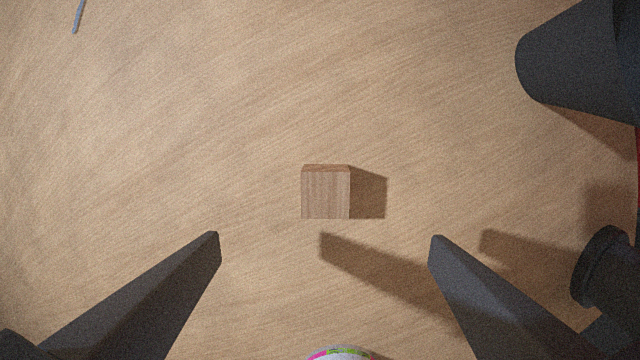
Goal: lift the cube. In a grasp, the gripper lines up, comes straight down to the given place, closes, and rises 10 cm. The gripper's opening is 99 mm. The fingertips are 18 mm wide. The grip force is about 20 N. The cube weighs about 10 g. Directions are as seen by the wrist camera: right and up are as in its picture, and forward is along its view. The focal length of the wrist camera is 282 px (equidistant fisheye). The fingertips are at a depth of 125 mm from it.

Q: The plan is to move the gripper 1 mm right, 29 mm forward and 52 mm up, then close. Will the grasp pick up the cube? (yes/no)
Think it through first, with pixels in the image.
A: Open fingertips: (238, 144) and (412, 147)
Their height above the table: 13 mm
Way in: clear.
Between the pads: nothing. They close 4 mm to the side of it.
Answer: no
